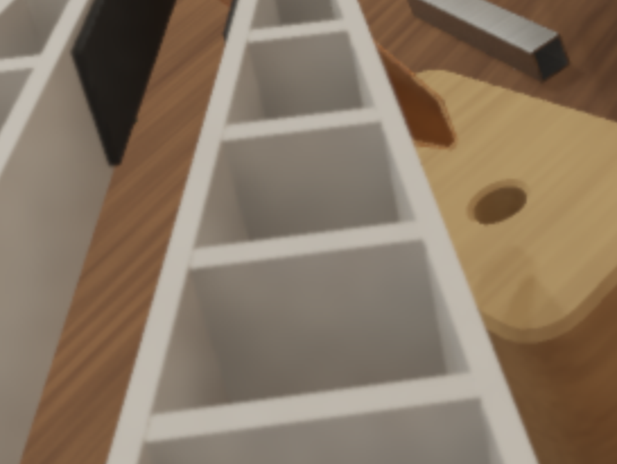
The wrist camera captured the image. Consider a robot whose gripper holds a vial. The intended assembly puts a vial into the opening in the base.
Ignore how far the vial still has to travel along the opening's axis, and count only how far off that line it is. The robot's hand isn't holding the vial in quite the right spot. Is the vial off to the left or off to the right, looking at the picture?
It's off to the left.
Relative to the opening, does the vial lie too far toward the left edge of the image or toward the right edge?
It lies too far toward the left edge.
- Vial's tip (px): [452, 143]
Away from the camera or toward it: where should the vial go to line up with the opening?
Away from it
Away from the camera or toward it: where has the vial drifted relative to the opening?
Toward it
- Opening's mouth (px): [498, 201]
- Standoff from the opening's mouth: 19 mm
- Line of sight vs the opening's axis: 56°
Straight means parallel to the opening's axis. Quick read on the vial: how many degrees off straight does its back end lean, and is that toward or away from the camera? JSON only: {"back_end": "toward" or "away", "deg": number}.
{"back_end": "toward", "deg": 14}
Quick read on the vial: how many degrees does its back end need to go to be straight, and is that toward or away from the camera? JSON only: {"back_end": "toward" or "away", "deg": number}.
{"back_end": "away", "deg": 14}
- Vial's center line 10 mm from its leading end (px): [416, 114]
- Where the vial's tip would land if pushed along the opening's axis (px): [488, 230]
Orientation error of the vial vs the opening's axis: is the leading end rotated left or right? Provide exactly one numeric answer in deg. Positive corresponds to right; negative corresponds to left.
+21
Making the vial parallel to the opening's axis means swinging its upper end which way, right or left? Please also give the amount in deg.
Right, 21°
